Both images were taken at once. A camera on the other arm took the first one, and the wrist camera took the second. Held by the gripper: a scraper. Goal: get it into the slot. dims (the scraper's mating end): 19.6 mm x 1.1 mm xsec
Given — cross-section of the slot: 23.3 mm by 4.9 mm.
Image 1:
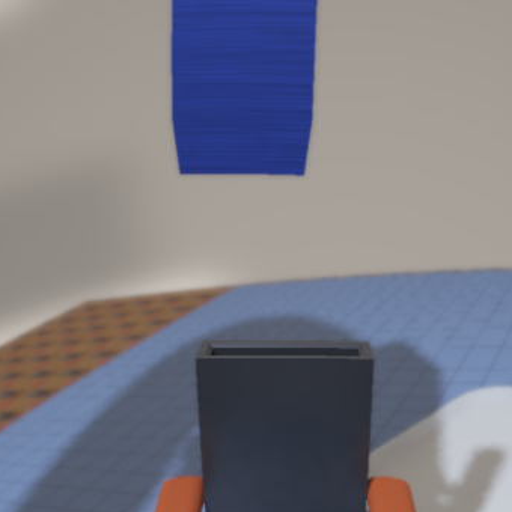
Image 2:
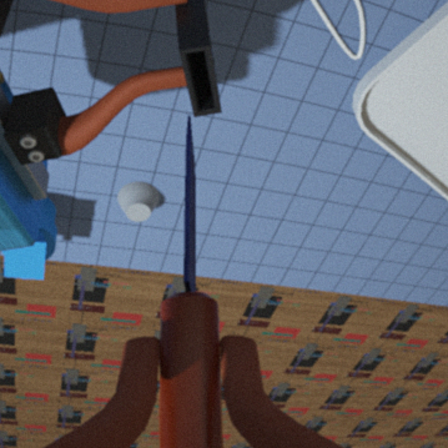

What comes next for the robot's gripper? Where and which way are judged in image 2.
Tilt the scraper's tail end 5 degrees right, pivoting on its tip. Turn it 5 degrees counterclockwise, as seen from its tail end. Move the scraper 4.4 mm right and 6.0 mm to the far side. Then slide it straight in.
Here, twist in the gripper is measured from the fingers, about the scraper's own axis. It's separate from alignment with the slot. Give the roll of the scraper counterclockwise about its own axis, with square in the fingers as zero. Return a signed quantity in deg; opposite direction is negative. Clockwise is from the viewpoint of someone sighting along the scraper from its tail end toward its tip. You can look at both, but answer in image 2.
3
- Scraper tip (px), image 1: (241, 174)
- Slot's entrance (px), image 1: (285, 349)
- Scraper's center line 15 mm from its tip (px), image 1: (242, 69)
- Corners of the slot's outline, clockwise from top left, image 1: (212, 344), (358, 344), (360, 354), (209, 354)
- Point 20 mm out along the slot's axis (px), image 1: (285, 222)
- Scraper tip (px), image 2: (191, 139)
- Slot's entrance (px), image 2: (201, 83)
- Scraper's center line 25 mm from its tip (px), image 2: (190, 220)
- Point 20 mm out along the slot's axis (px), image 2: (207, 132)
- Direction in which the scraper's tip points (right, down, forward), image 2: [-0.05, -0.91, 0.41]
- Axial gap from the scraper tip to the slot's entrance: 27.6 mm
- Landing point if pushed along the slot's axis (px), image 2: (184, 70)
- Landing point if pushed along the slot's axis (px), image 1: (243, 357)
